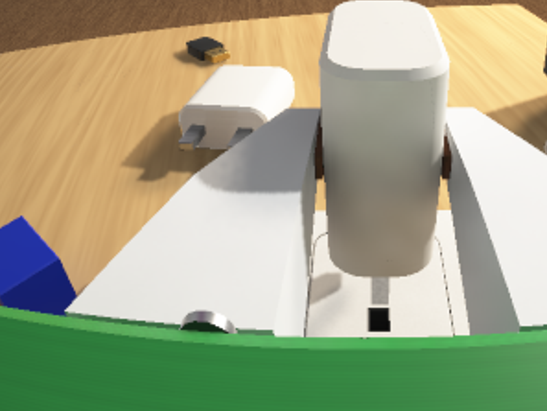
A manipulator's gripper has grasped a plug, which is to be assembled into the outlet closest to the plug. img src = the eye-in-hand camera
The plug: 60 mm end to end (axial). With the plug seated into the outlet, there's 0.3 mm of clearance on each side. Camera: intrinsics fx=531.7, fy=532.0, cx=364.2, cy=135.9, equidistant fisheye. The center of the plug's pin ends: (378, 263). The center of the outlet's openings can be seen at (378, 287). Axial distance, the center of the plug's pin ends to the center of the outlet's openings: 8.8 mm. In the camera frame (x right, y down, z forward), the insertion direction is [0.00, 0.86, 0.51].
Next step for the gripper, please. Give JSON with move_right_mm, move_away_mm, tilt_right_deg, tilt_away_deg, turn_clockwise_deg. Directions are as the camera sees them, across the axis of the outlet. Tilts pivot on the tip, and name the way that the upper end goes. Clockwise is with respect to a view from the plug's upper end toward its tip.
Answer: {"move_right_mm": 0.0, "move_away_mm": 0.0, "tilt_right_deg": 0, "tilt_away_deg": 0, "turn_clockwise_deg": 0}

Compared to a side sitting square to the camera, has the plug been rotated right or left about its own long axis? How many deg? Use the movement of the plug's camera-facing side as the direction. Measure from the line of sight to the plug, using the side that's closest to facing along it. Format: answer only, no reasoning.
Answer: 2° right

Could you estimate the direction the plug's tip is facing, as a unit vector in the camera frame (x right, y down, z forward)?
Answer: [0.00, 0.86, 0.51]

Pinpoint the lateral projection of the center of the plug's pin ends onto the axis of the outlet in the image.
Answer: (378, 263)

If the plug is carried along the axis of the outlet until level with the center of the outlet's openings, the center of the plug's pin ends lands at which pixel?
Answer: (378, 287)
